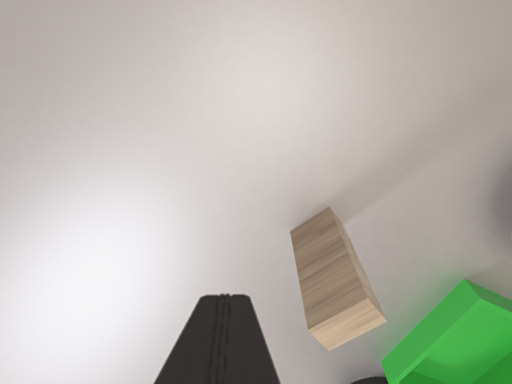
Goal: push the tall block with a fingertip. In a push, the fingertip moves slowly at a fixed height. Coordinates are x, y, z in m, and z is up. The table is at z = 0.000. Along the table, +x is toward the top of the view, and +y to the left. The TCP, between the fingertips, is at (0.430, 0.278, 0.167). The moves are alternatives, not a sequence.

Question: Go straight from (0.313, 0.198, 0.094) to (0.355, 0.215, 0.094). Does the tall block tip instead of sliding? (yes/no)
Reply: yes

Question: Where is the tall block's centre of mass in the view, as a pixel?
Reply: (329, 267)

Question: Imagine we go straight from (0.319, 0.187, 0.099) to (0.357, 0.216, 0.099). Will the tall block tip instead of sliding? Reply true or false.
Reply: true

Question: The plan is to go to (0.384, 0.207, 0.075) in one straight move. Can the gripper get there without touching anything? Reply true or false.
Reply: true

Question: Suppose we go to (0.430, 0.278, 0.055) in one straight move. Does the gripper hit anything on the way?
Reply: No
